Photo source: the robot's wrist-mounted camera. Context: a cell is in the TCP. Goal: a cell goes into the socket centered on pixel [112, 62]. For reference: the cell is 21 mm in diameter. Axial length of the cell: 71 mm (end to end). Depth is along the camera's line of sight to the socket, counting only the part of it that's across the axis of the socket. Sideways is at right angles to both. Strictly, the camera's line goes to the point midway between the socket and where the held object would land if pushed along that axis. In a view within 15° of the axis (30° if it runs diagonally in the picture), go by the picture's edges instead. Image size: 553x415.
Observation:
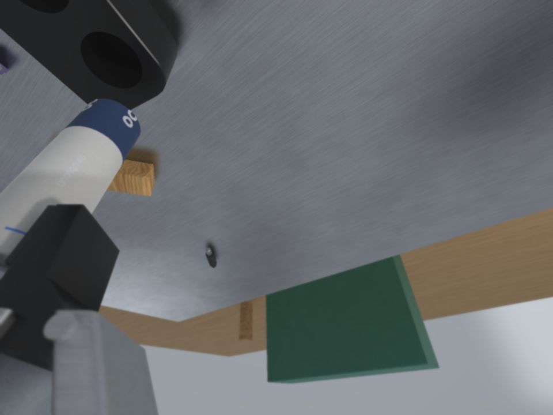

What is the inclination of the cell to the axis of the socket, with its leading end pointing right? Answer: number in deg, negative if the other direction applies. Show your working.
Leading end at (114, 122)
50 mm back along its center line: (46, 210)
If it were straight, that would be at (63, 219)
The difference has a component of 20.0 px left
At about 4.09 px/mm, that's 20.0 / 4.09 = 4.9 mm
Its tail end leans asin(4.9 / 50) = 6° that way, so its leading end points right
Answer: 6

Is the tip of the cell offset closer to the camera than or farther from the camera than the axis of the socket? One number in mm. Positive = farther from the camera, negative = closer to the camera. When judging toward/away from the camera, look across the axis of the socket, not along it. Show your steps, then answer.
Leading end at (114, 122), socket at (112, 62)
Gap along the axis ≈ 19.7 mm
Pushed straight in, it lands at (128, 96)
Its miss has a component of 19.8 px farther from the camera
Scale that way ≈ 1.81 px/mm
Offset = 19.8 / 1.81 = 10.9 mm
Answer: 10.9

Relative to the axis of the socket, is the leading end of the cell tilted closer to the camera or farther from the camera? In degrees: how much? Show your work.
If it were straight, the cell would be seen about 43° from end-on
It's seen about 41° from end-on
Its tail end leans 43 - 41 = 2° closer to the camera, so its leading end points farther from the camera
Answer: farther, 2°
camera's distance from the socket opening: 14.6 cm
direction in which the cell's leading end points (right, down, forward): [0.00, -0.74, 0.67]
